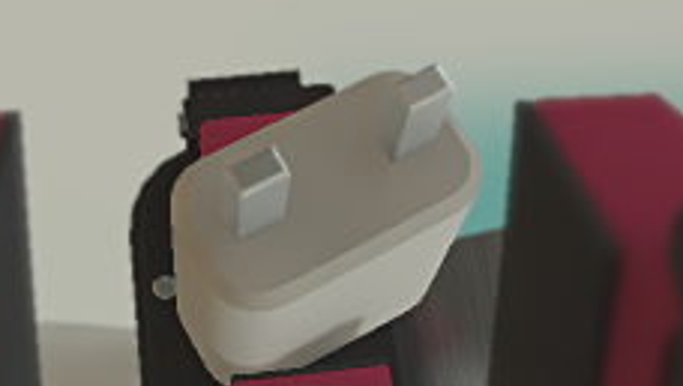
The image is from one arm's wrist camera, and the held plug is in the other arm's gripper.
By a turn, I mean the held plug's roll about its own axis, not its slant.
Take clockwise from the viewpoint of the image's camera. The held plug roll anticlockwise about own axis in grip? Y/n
yes

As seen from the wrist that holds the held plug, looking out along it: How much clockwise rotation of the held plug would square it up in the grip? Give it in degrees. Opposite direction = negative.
-22

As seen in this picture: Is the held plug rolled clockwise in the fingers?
no

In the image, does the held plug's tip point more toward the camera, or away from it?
toward

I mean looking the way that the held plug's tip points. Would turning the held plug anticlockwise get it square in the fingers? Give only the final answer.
yes
